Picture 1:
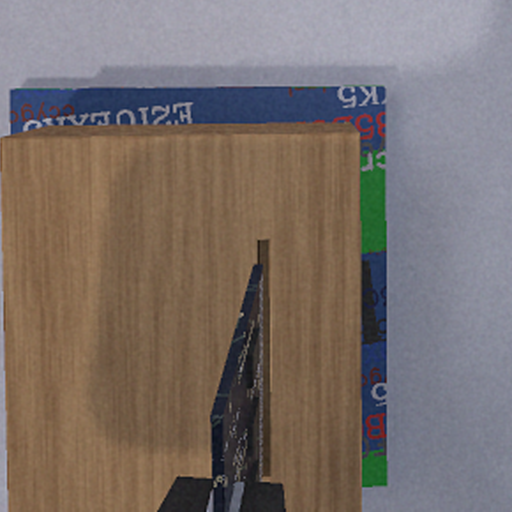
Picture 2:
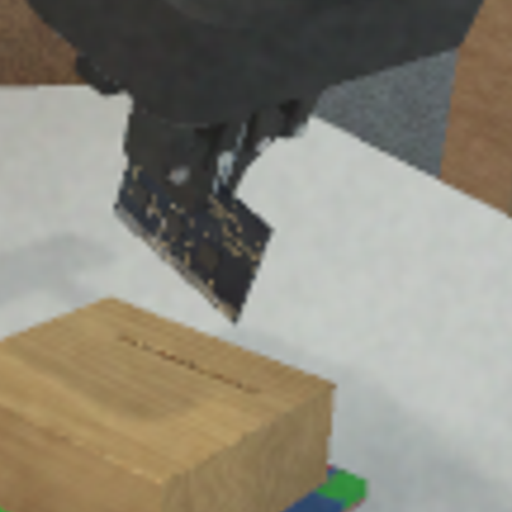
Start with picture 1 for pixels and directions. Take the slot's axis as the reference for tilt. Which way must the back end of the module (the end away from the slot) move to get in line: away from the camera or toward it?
Toward it

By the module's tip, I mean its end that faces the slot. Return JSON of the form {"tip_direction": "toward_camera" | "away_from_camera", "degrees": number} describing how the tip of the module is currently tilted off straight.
{"tip_direction": "toward_camera", "degrees": 22}

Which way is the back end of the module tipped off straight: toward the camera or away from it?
The back end is tipped away from the camera.

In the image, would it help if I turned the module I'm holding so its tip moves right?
No

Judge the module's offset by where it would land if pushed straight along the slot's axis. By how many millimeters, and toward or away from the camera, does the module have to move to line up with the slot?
6 mm away from the camera.

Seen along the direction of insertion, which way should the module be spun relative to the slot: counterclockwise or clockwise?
It should be spun counterclockwise.

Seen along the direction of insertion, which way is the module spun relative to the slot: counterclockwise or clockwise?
It's spun clockwise.

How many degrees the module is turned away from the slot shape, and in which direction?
3° clockwise
